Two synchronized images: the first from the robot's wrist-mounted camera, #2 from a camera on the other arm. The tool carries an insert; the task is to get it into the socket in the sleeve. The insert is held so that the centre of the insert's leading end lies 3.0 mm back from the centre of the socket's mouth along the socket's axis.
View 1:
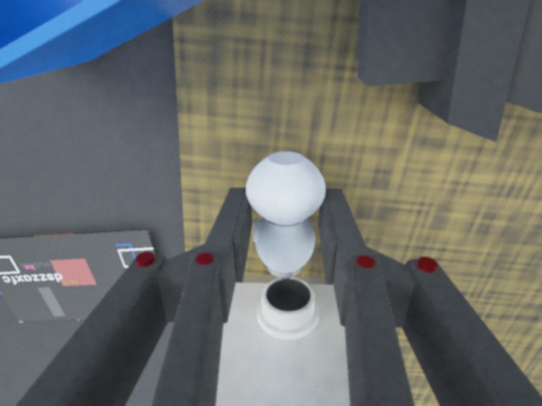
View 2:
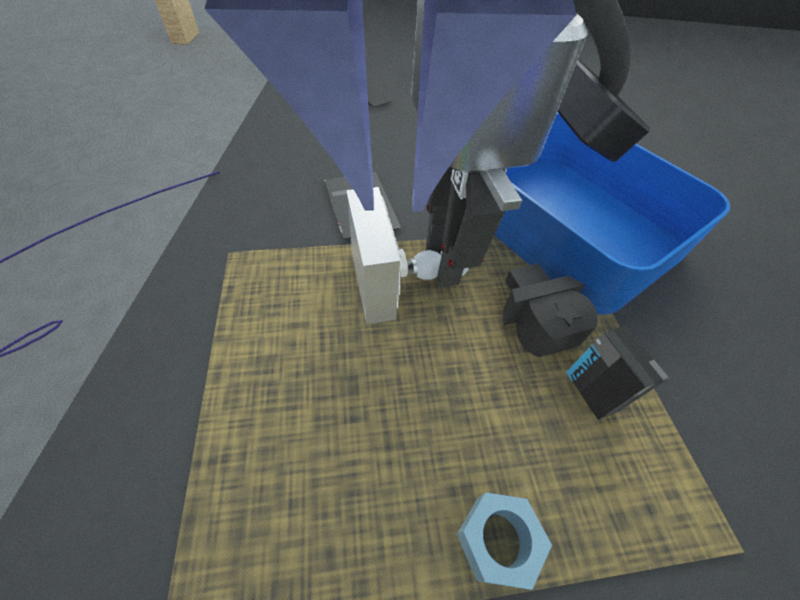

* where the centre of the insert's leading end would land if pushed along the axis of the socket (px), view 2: [403, 268]
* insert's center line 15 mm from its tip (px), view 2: [425, 265]
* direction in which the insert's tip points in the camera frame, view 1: [0.00, 0.87, 0.49]
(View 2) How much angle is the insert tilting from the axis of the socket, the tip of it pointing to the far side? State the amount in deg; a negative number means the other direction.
0.0
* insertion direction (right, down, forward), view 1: [0.00, 0.87, 0.49]
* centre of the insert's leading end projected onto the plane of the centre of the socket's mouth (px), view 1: [284, 278]
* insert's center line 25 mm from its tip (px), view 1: [285, 221]
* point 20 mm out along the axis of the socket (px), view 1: [289, 253]
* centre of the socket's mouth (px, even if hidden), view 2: [404, 262]
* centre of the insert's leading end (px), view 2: [407, 268]
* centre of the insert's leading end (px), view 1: [284, 273]
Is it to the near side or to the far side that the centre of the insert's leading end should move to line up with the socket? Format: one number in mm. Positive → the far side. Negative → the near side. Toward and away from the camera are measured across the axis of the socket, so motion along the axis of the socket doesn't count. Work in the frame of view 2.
-7.8
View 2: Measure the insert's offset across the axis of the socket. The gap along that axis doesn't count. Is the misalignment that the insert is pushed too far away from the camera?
Yes
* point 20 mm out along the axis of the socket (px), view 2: [429, 259]
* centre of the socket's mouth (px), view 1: [288, 294]
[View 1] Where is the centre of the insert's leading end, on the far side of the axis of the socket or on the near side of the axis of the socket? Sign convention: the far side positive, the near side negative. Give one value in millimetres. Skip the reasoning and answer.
8.9
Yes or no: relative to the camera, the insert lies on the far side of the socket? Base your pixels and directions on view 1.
Yes
